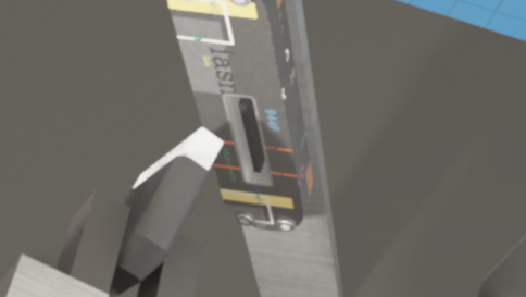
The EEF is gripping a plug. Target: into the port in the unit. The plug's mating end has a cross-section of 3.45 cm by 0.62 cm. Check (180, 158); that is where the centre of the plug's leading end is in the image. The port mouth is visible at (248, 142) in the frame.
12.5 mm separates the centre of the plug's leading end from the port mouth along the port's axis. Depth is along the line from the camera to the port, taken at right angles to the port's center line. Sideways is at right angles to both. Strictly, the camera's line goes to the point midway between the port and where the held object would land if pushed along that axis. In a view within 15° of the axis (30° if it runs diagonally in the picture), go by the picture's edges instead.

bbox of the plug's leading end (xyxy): [140, 126, 224, 188]
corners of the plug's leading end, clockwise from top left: (140, 174), (202, 126), (224, 141), (160, 188)
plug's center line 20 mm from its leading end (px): (144, 222)
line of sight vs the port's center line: 54.2°
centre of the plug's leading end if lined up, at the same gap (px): (235, 180)
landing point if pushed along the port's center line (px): (196, 120)

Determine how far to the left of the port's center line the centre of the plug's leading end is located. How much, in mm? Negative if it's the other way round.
14.2

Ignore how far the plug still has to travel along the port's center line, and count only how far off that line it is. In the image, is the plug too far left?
Yes

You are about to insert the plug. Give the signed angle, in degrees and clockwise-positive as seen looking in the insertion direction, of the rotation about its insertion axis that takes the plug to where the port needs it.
-40.3°

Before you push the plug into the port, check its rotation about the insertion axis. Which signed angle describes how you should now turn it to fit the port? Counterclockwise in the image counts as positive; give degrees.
+40.3°

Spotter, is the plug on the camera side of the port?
Yes

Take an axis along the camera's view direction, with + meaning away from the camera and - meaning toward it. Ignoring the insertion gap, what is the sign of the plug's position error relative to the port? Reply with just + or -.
-
